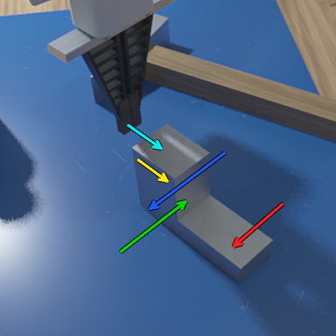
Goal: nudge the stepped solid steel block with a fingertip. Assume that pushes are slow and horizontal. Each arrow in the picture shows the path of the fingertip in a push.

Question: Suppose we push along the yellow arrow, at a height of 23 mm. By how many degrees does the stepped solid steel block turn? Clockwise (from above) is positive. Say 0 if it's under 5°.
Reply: 0
